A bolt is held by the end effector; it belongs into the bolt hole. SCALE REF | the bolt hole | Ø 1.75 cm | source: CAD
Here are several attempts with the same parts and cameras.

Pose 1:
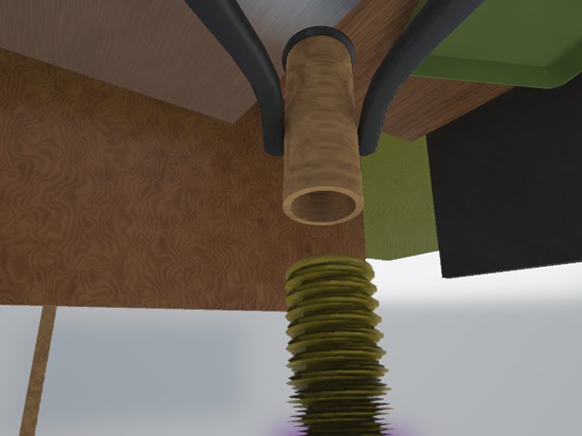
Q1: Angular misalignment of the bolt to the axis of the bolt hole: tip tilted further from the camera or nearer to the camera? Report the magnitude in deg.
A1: Further, 2 degrees

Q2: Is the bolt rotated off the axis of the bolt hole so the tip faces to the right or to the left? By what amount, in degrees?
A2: Left, 2 degrees

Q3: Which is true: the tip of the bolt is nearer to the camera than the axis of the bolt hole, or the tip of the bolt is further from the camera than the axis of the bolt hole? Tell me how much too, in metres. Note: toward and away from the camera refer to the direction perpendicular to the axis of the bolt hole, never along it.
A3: Nearer, 0.024 m

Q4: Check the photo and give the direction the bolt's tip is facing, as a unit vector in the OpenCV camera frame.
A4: [-0.02, -0.87, 0.49]

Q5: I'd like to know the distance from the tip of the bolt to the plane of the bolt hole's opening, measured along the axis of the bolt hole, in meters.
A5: 0.026 m

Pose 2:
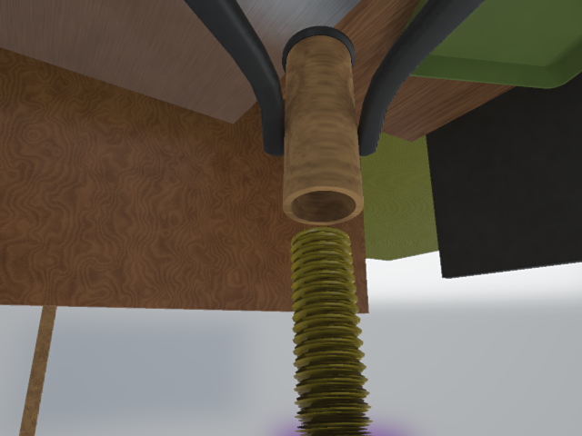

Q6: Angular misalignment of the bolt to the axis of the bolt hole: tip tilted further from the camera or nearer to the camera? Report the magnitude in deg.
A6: Further, 6 degrees

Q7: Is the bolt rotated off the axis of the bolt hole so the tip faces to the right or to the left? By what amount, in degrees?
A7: Left, 2 degrees

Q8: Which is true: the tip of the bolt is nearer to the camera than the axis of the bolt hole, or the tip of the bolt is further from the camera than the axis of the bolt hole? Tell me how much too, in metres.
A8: Further, 0.003 m

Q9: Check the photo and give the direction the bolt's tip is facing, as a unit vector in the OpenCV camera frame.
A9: [-0.02, -0.83, 0.55]

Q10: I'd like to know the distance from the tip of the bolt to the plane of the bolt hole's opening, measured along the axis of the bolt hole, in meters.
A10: 0.008 m

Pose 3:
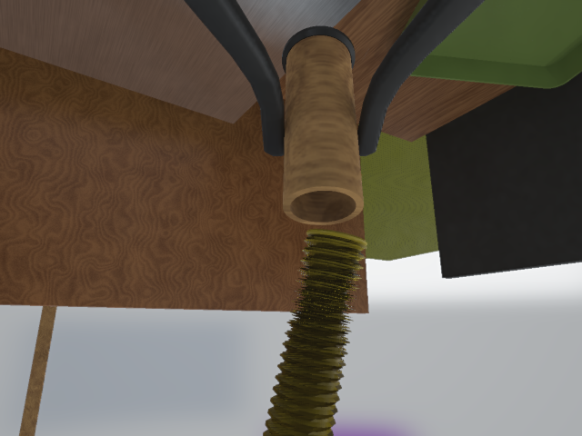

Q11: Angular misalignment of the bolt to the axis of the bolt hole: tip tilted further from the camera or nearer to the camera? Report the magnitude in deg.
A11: Nearer, 15 degrees

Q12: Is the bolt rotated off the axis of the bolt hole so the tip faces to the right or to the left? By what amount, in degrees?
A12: Right, 13 degrees

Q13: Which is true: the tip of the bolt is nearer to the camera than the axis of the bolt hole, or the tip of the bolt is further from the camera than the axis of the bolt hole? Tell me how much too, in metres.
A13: Nearer, 0.001 m

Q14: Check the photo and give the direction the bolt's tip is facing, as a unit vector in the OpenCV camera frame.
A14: [0.21, -0.96, 0.18]

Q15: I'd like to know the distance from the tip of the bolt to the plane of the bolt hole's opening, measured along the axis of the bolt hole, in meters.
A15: 0.009 m

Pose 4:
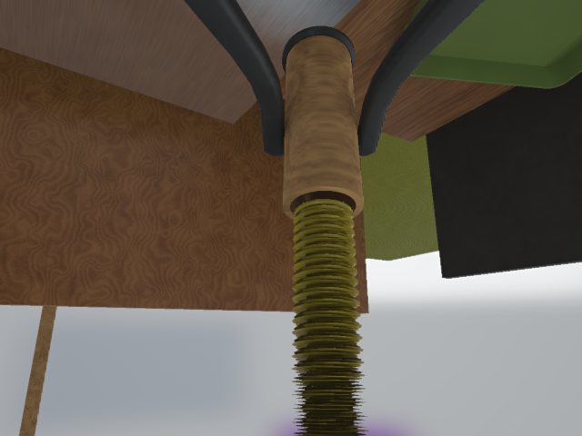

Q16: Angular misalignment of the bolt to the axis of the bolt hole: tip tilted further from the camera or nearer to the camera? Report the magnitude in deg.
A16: 0 degrees

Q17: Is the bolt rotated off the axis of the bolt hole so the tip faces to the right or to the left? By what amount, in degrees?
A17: 0 degrees

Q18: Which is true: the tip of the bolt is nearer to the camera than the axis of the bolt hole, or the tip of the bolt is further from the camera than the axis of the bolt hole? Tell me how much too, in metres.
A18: 0.000 m

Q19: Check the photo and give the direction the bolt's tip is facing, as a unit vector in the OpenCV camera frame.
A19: [0.01, -0.89, 0.46]

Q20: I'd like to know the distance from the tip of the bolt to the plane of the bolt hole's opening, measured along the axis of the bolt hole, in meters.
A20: 0.001 m

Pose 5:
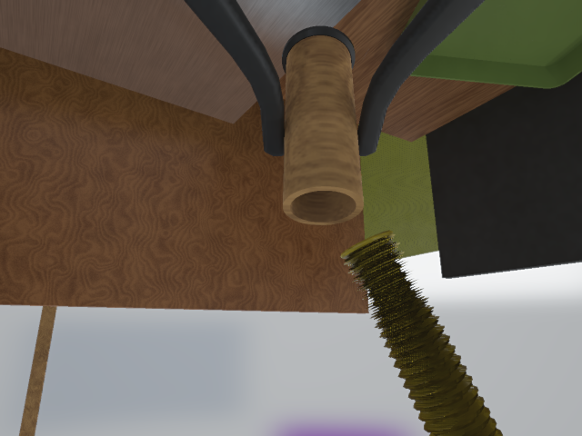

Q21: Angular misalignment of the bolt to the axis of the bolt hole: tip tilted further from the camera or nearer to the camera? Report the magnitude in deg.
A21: Nearer, 14 degrees

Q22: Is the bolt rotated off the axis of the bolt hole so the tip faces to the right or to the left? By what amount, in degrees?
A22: Left, 23 degrees

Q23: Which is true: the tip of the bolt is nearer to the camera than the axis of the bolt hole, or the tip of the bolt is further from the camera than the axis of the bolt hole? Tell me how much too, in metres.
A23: Further, 0.007 m

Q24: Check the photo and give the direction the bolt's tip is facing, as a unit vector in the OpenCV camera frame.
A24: [-0.41, -0.88, 0.26]

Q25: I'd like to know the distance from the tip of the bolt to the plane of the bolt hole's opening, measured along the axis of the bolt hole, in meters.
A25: 0.008 m

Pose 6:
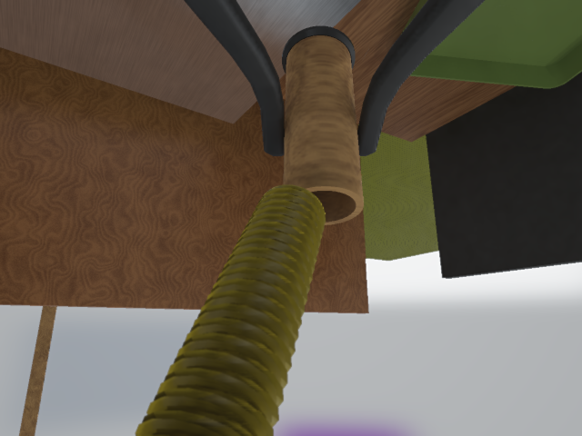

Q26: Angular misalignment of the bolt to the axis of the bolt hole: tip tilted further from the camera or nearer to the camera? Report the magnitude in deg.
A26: Further, 29 degrees

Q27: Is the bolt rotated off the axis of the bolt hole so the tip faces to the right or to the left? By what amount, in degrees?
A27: Right, 10 degrees

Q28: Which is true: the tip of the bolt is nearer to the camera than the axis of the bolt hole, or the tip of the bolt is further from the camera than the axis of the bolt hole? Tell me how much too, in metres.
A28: Nearer, 0.013 m

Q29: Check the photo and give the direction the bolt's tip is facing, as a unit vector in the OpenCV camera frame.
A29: [0.21, -0.55, 0.81]

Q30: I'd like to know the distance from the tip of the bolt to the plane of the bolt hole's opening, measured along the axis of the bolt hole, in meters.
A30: 0.008 m

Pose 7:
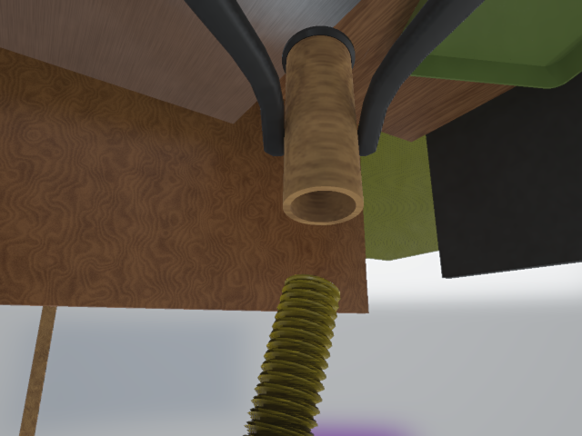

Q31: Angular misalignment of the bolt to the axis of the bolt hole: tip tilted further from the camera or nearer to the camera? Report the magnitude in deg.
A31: Further, 11 degrees

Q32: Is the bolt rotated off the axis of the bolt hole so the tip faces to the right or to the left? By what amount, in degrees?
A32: Right, 12 degrees

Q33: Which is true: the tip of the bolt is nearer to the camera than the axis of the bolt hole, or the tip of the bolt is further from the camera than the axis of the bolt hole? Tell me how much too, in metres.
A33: Further, 0.012 m

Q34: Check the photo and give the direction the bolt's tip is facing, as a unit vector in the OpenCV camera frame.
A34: [0.24, -0.78, 0.58]

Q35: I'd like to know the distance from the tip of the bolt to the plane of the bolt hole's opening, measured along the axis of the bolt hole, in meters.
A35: 0.018 m

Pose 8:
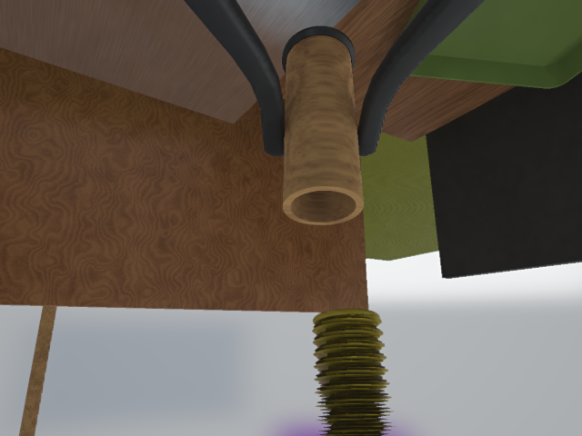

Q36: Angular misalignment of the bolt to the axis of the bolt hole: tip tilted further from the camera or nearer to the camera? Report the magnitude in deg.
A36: Further, 3 degrees

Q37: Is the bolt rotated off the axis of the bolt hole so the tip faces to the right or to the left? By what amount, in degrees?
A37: Left, 2 degrees

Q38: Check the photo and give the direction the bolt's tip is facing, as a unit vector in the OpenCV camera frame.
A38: [-0.01, -0.87, 0.50]

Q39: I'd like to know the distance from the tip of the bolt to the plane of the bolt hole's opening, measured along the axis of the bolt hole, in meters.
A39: 0.029 m
